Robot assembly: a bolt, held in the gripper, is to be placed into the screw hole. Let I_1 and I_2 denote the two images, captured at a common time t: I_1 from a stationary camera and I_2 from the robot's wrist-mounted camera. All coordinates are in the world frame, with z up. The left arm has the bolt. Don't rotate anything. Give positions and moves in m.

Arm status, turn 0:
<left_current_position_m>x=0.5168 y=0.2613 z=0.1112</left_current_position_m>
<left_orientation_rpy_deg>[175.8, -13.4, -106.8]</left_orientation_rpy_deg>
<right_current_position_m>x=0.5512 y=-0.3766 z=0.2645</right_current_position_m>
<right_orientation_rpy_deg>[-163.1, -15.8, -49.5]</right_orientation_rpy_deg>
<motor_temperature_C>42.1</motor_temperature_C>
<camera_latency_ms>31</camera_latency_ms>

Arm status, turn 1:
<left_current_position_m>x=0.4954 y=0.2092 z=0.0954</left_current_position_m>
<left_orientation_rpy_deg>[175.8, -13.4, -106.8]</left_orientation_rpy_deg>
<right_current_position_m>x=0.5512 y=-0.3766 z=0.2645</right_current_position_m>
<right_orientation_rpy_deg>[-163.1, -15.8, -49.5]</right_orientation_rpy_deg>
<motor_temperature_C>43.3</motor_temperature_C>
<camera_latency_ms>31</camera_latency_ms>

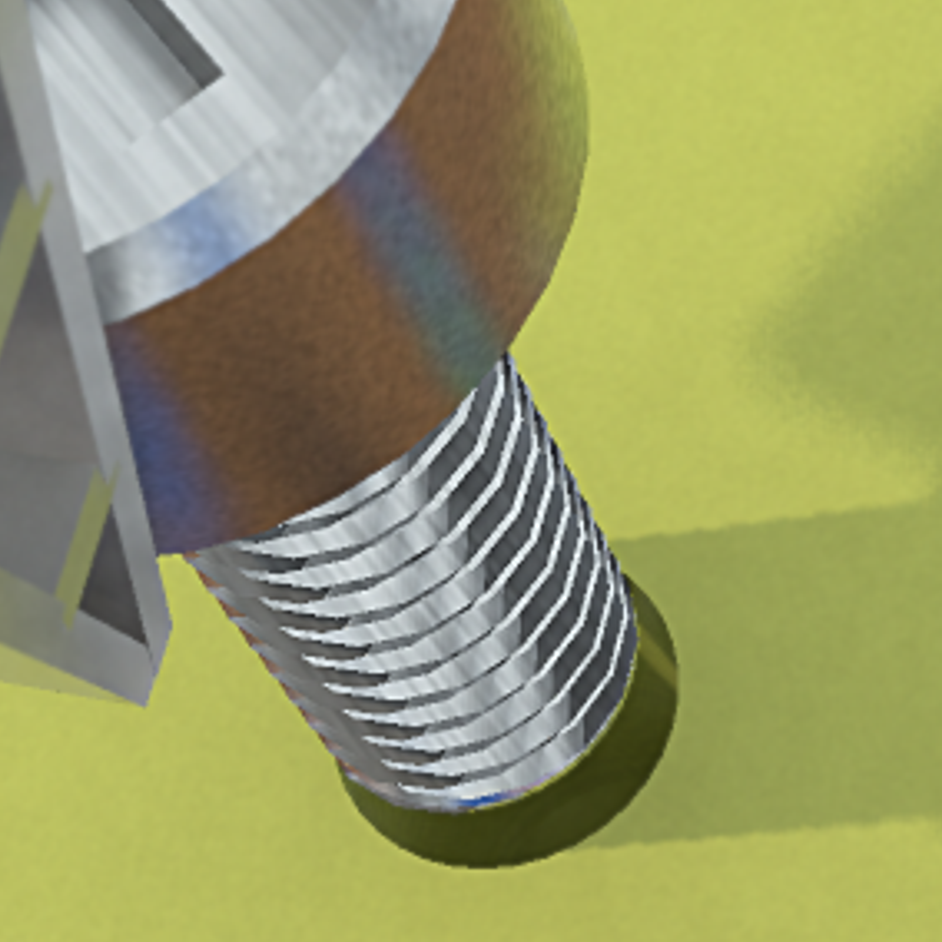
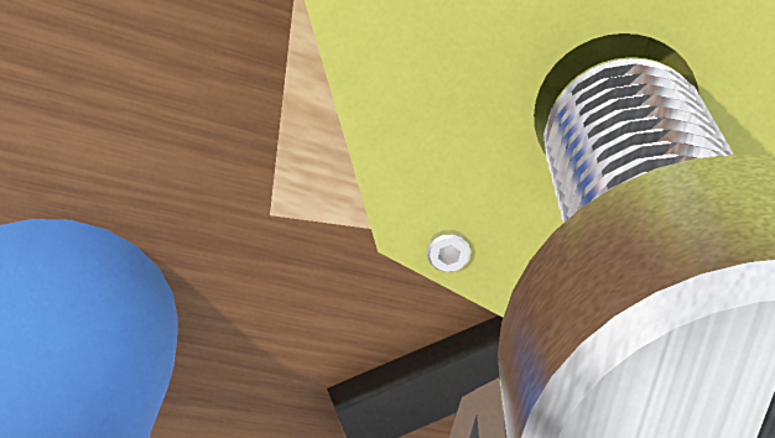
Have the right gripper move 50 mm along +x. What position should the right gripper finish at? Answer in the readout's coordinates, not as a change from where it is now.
x=0.6012 y=-0.3766 z=0.2645

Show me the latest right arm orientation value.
[-163.1, -15.8, -49.5]

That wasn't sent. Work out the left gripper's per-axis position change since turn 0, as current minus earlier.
x=-0.0214 y=-0.0521 z=-0.0158
